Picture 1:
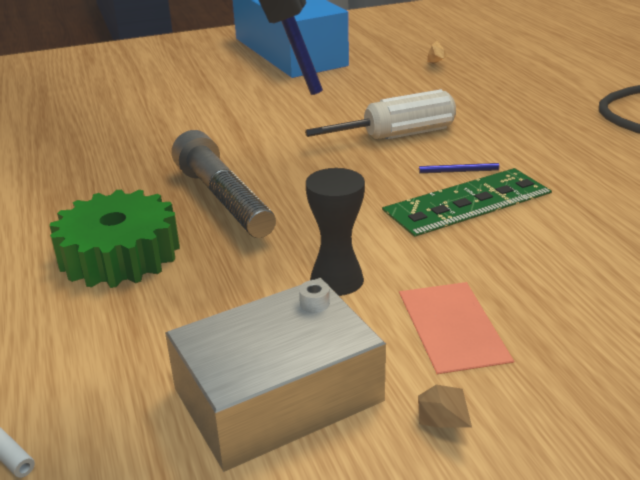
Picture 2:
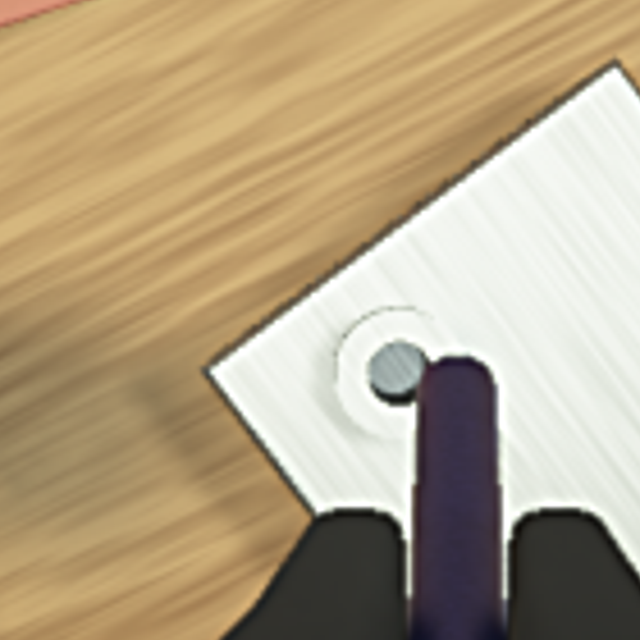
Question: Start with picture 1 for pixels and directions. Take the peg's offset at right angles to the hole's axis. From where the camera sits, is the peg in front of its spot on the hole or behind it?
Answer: in front
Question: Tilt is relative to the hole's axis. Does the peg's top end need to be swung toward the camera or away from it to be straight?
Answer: The top end needs to be swung toward the camera.
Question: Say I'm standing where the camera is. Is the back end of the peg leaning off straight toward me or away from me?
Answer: Away
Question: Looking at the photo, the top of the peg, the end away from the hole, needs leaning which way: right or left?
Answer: right
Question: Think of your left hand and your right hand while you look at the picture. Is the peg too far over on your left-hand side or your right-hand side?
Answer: It's too far over on the right-hand side.
